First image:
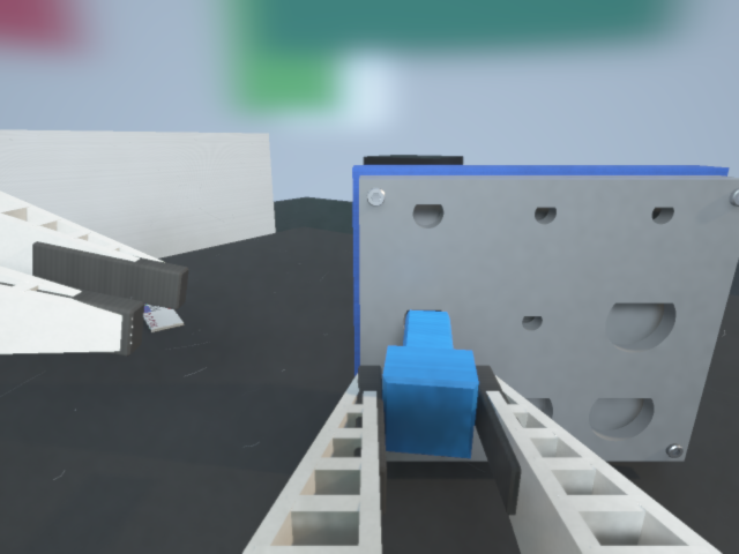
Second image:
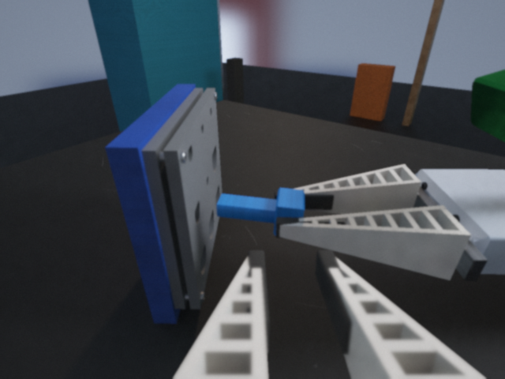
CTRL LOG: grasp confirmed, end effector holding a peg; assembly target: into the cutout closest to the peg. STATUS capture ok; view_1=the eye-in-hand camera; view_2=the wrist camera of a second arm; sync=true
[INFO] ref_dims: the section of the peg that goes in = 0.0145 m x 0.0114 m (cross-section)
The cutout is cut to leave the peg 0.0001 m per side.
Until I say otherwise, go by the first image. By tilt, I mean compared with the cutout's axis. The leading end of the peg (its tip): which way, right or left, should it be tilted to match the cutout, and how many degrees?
Left, 8°
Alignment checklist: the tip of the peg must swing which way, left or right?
left
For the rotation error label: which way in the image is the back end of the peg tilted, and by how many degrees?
Left, 8°
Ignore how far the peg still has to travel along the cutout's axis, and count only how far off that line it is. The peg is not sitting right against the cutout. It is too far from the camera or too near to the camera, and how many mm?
Too near to the camera, by 5.6 mm.
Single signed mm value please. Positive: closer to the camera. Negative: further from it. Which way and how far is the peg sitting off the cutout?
5.6
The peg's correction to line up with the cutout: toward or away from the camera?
Away
